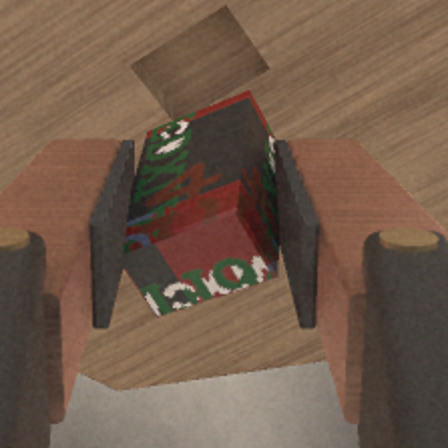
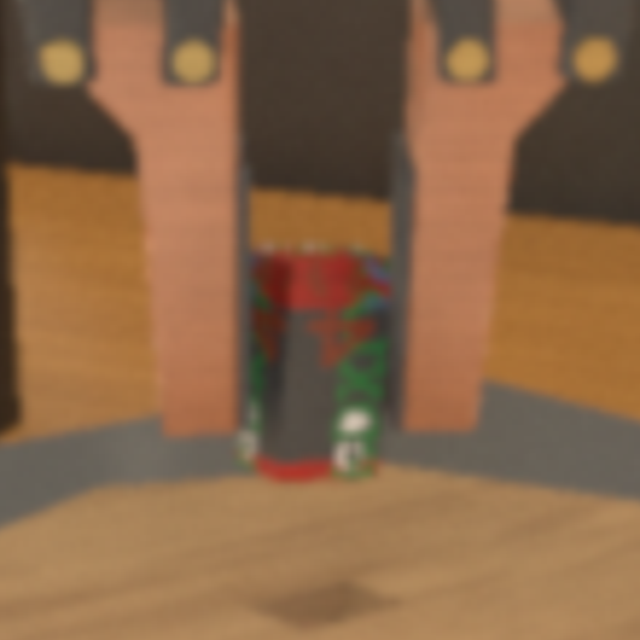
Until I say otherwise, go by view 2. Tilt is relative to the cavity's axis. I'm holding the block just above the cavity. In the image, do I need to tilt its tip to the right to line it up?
Yes
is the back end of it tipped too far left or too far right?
right
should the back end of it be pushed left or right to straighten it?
left
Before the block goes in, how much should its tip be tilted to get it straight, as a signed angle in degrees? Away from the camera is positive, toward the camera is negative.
+2°
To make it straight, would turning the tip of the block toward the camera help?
No
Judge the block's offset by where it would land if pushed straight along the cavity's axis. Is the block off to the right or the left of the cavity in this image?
The left
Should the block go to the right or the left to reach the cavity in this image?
The right
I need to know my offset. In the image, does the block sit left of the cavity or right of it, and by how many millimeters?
Left of it, 2.4 mm
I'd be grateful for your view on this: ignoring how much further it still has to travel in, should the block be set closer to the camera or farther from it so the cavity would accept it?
closer
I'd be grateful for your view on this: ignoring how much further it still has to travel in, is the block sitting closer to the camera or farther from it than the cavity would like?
farther
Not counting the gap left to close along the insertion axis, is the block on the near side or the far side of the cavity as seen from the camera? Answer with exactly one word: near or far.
far
